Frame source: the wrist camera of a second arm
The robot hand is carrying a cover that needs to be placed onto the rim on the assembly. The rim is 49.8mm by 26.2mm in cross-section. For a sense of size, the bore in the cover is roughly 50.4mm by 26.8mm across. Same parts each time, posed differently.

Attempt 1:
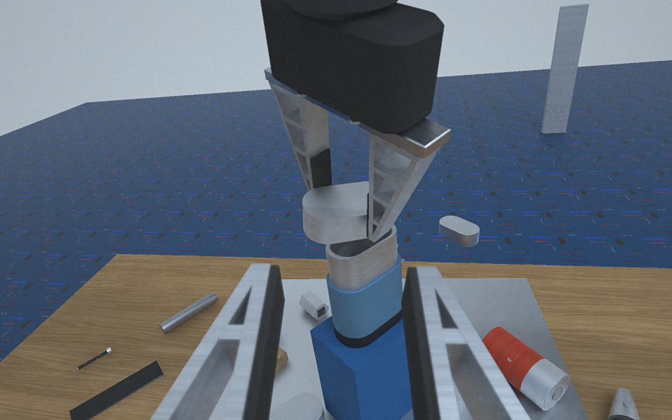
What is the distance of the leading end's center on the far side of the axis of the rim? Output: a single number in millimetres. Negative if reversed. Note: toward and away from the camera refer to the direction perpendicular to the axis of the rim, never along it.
-6.8

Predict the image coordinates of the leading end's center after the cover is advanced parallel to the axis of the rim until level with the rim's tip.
(350, 245)

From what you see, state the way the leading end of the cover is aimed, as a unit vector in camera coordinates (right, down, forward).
[-0.04, 0.77, 0.64]

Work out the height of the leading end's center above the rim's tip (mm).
15.9 mm

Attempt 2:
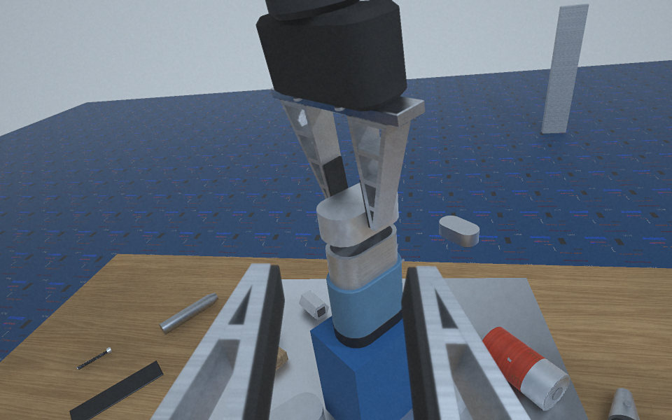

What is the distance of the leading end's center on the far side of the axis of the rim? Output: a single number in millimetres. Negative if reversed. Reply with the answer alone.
0.0

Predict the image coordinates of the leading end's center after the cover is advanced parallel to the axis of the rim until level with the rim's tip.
(361, 237)

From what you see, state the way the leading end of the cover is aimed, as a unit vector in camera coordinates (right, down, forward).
[0.11, 0.86, 0.49]

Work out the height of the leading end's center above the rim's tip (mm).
9.9 mm

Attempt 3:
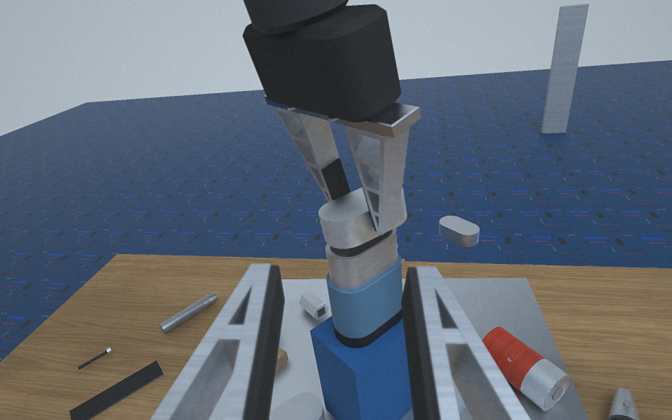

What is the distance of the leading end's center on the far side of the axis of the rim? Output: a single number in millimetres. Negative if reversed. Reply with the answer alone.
-2.8

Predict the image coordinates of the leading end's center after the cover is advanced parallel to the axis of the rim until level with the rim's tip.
(367, 240)

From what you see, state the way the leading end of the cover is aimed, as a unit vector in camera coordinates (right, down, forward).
[0.21, 0.87, 0.45]

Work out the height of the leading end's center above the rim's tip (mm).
9.7 mm

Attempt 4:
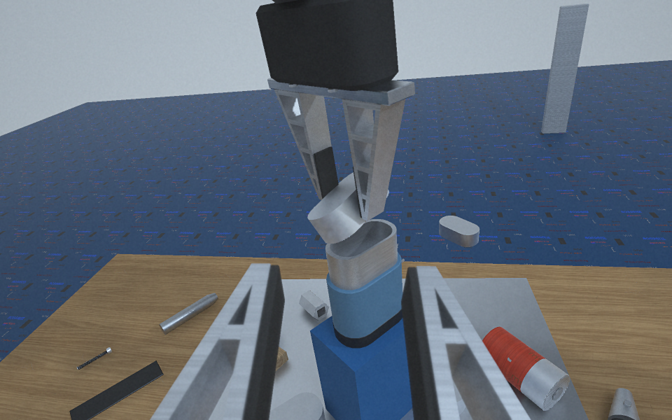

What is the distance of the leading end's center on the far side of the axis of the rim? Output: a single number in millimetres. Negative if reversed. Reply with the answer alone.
2.6

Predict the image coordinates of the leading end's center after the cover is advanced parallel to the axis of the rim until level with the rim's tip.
(359, 235)

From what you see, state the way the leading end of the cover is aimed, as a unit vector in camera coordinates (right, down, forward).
[0.54, 0.78, 0.31]

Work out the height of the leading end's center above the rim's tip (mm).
15.1 mm

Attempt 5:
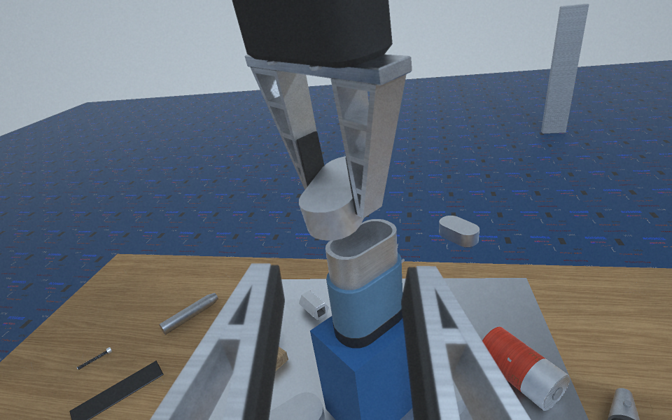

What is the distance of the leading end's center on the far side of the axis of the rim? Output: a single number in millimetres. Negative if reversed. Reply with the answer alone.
-14.8

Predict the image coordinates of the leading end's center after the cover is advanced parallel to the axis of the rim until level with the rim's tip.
(349, 253)

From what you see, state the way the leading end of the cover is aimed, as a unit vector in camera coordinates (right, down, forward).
[0.22, 0.79, 0.57]

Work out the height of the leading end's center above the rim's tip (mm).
30.6 mm

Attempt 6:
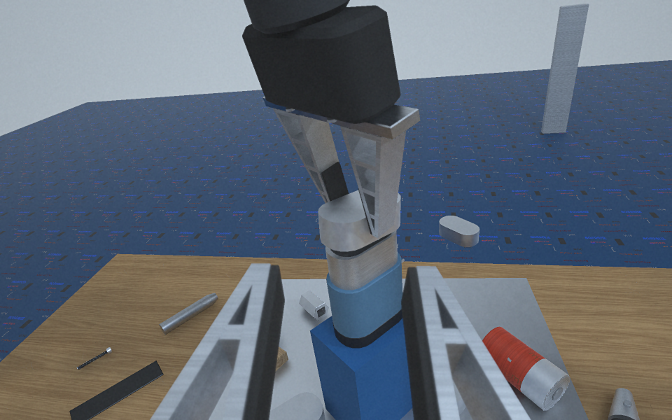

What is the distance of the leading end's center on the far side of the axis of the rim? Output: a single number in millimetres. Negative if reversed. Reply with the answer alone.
-5.2

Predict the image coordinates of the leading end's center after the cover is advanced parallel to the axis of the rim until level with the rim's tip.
(362, 242)

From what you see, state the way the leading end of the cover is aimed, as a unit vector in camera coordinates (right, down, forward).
[0.05, 0.89, 0.46]

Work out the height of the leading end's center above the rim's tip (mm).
8.9 mm
